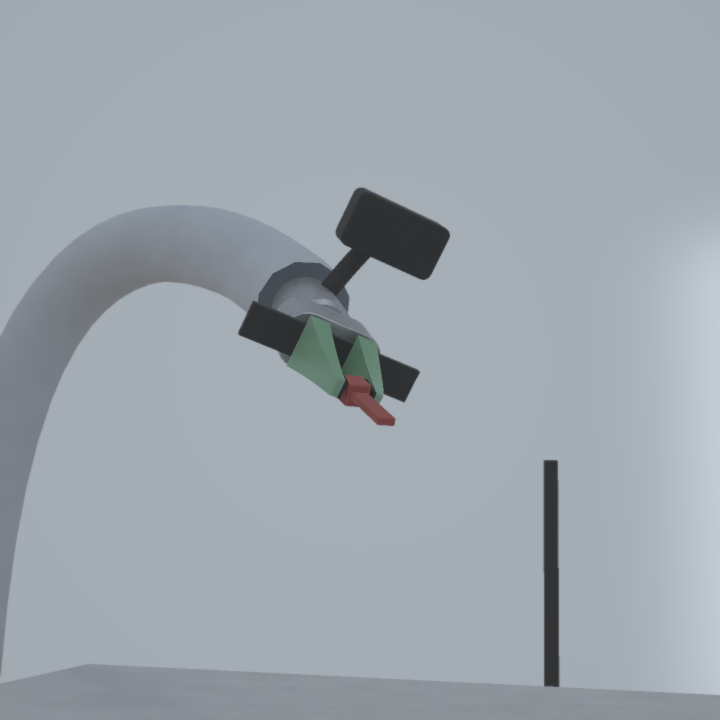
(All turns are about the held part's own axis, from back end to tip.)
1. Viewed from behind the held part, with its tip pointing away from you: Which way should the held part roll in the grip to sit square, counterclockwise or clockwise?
counterclockwise
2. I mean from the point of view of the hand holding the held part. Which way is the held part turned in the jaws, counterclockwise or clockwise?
clockwise
